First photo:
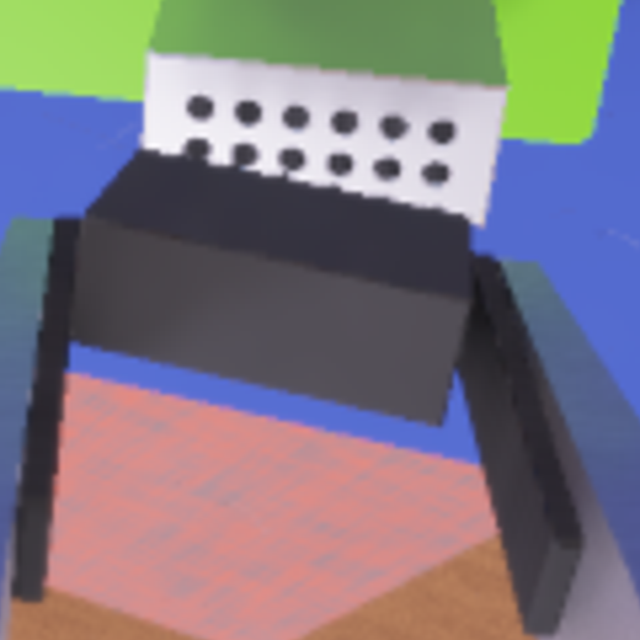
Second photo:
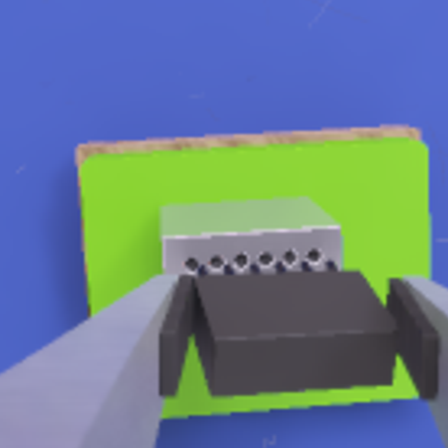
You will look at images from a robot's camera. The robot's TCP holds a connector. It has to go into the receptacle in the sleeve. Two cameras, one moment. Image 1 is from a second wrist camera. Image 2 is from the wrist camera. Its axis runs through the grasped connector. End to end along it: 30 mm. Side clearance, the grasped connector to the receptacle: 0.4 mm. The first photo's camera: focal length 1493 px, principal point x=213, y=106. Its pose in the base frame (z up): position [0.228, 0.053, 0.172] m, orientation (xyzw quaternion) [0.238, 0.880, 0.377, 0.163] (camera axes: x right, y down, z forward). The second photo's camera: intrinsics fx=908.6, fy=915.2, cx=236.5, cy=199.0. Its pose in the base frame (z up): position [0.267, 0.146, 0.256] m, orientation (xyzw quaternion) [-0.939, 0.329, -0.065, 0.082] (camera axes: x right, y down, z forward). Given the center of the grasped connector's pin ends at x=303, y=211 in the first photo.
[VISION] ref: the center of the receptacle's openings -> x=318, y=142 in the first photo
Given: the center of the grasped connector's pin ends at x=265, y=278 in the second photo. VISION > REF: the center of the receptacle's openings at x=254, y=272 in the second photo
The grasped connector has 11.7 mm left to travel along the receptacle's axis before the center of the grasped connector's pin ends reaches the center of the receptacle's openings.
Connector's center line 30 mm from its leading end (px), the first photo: x=261, y=321
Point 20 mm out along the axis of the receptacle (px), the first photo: x=312, y=248
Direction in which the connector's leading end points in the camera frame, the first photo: [0.17, -0.23, 0.96]
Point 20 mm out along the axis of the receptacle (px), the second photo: x=265, y=296
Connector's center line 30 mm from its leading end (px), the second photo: x=306, y=363
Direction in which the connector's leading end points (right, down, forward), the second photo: [-0.20, -0.38, 0.90]
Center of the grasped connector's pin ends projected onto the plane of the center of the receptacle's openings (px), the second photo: x=258, y=265
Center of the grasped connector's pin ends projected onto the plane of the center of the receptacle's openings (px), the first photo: x=307, y=151

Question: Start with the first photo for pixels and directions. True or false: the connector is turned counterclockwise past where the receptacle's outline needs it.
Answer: False

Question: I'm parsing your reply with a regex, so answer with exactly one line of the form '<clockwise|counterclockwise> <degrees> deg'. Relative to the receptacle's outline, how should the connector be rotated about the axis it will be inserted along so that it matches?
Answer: counterclockwise 4 deg

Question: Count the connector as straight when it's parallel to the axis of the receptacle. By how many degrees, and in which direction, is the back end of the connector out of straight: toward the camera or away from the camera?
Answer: 15°, toward the camera

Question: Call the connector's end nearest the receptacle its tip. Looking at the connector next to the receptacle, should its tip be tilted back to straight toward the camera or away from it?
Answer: Its tip should be tilted back toward the camera.

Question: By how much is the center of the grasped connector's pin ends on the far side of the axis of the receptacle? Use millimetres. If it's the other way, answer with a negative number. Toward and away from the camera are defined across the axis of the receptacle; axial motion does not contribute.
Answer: +1.3

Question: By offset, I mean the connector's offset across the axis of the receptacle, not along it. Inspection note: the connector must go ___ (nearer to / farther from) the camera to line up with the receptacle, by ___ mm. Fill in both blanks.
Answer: Nearer to, 1.3 mm

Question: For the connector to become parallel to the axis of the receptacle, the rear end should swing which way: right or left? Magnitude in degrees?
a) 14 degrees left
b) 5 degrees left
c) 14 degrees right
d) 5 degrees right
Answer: d

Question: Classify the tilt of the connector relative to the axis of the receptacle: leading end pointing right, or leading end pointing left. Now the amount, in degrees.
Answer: Right, 5 degrees
